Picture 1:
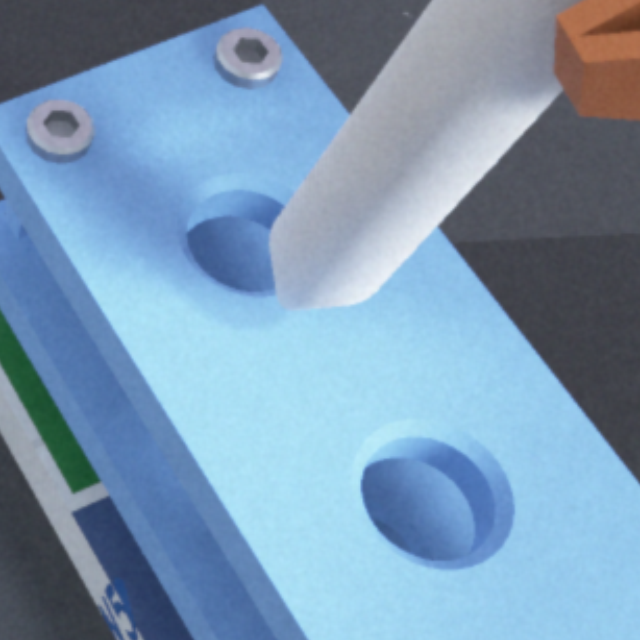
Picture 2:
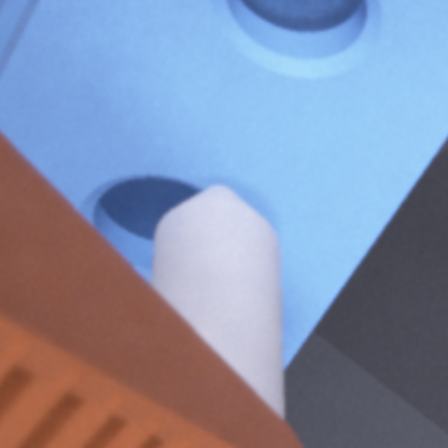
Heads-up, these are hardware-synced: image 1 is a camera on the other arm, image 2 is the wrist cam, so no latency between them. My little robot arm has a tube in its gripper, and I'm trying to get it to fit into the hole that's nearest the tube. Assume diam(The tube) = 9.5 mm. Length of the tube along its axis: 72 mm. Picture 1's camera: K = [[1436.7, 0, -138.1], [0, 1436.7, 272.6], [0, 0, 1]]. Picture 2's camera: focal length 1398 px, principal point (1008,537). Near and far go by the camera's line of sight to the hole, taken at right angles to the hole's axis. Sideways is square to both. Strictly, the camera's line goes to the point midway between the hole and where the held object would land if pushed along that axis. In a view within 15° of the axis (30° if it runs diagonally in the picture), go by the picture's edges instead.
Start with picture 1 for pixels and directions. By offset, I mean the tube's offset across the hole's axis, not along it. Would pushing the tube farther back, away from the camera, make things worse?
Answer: No

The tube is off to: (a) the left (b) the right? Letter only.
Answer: b

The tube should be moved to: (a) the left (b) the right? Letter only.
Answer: a

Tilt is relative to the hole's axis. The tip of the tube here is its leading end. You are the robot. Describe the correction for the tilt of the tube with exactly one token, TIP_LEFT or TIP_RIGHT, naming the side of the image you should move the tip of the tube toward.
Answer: TIP_RIGHT
